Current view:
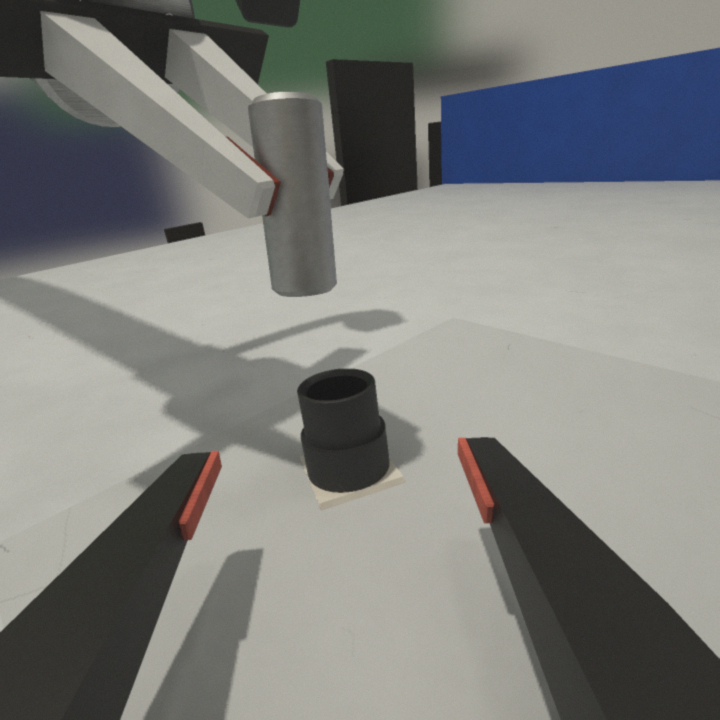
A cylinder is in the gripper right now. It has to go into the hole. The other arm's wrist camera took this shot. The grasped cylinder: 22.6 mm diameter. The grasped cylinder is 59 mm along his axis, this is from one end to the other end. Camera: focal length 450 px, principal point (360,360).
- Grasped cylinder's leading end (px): (305,291)
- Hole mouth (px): (335,383)
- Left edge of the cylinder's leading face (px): (278,293)
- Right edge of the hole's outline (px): (366,378)
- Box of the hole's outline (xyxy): [305, 371, 366, 397]
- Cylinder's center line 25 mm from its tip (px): (297,216)
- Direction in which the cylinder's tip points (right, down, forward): [0.07, 0.94, 0.33]
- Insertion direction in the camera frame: [0.12, 0.92, 0.37]
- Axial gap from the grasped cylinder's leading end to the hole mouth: 36.8 mm
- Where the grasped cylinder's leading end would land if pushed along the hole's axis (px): (321,386)
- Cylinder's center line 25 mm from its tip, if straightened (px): (292,216)

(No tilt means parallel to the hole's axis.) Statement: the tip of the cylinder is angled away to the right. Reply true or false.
false

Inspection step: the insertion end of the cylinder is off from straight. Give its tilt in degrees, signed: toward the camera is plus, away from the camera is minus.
2.1°

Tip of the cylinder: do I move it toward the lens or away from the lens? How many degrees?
Away from the lens, 2.1°
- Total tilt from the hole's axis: 3.9 degrees
